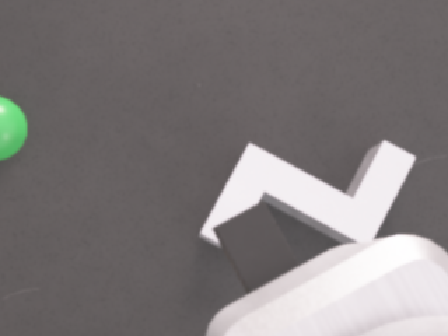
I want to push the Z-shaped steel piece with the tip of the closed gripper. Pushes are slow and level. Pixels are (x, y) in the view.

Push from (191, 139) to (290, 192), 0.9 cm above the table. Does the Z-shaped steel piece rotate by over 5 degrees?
No.
